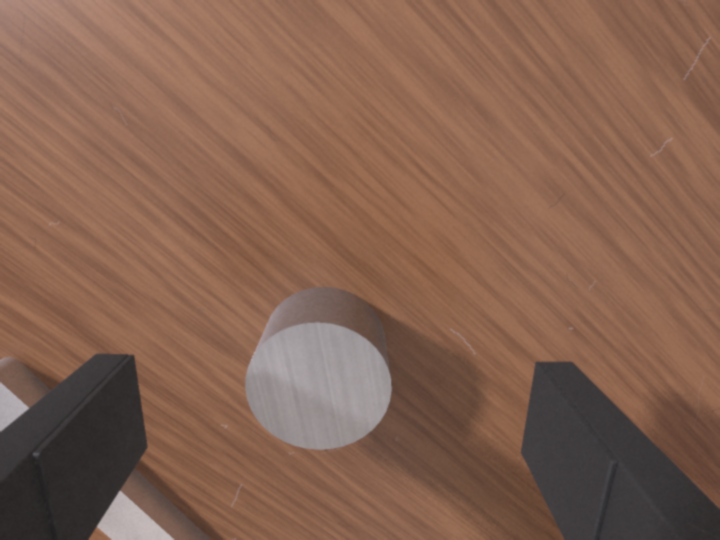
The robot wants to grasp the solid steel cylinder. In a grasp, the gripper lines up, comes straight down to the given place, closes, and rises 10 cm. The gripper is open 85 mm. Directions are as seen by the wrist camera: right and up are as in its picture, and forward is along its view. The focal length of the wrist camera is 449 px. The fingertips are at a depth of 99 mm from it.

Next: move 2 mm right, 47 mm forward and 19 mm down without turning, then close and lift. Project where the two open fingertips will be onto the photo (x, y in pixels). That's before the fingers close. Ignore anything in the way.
[219, 418] and [479, 422]

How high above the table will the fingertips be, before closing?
7 mm

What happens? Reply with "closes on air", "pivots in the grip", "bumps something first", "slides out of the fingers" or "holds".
slides out of the fingers
